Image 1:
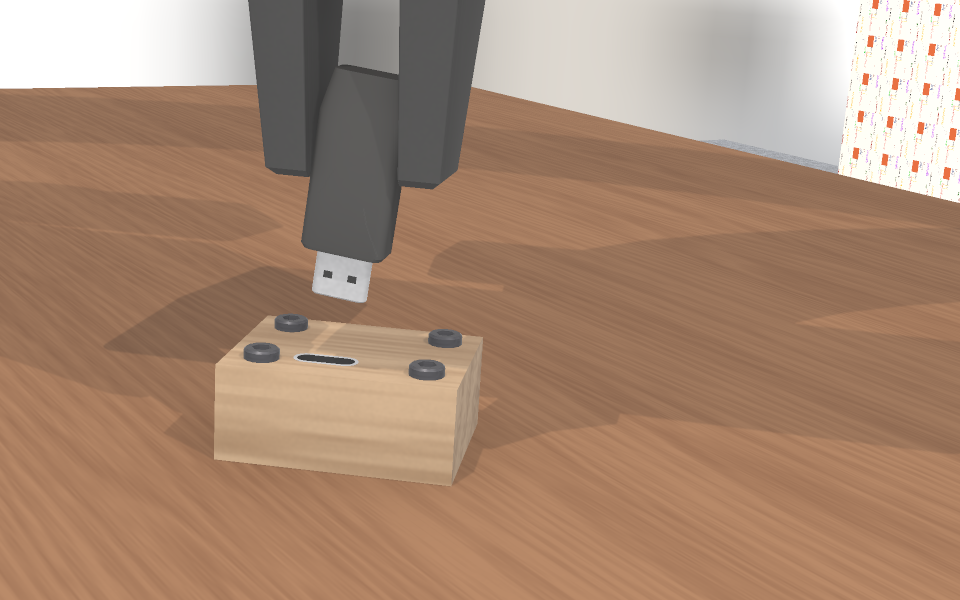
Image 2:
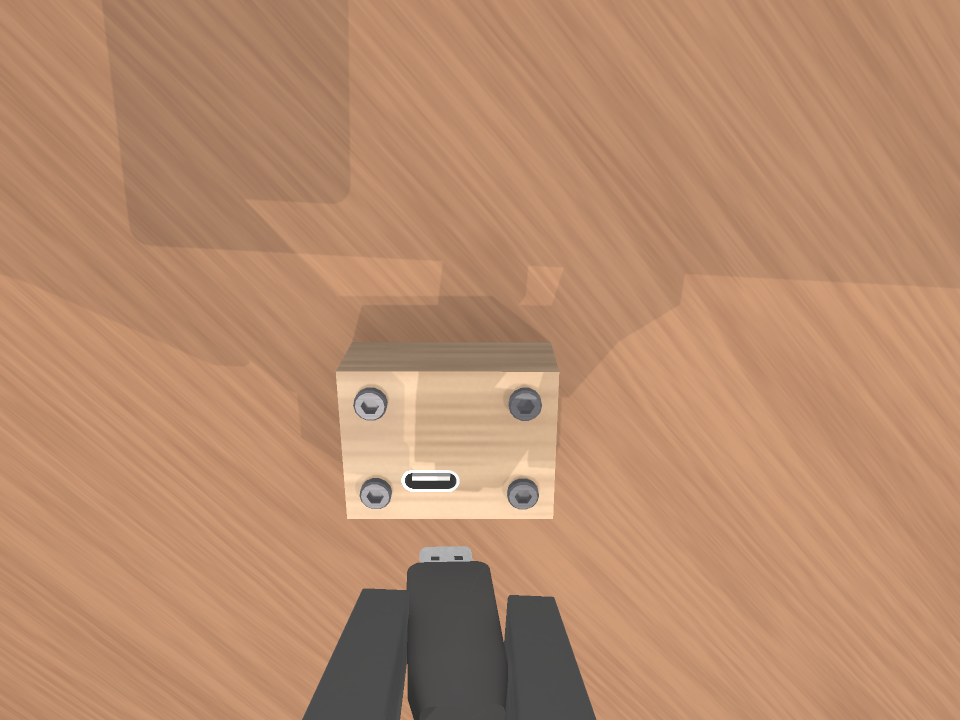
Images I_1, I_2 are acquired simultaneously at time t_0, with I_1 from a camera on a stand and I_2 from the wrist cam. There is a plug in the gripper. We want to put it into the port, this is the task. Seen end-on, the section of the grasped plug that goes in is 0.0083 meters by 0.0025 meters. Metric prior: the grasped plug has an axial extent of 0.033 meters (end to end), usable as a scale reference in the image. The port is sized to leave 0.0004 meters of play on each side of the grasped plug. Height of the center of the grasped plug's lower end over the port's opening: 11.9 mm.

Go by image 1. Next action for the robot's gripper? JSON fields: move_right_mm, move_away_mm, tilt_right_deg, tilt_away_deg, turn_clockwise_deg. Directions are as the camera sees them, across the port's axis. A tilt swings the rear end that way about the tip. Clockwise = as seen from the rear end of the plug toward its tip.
{"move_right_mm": -1.6, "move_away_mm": 6.7, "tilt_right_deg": -6, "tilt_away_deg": 2, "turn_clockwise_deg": -3}

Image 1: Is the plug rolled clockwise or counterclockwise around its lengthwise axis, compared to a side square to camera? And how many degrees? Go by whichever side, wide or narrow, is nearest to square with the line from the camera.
Clockwise, 14°
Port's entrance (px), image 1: (325, 359)
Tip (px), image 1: (339, 296)
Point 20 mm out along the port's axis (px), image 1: (330, 232)
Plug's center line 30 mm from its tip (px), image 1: (369, 94)
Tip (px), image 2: (445, 552)
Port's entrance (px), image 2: (430, 480)
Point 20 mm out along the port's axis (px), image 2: (420, 549)
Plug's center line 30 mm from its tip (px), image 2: (460, 702)
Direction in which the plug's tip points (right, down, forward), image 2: [-0.11, -0.35, 0.93]
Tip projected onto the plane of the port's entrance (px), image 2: (448, 511)
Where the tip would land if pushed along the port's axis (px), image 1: (336, 373)
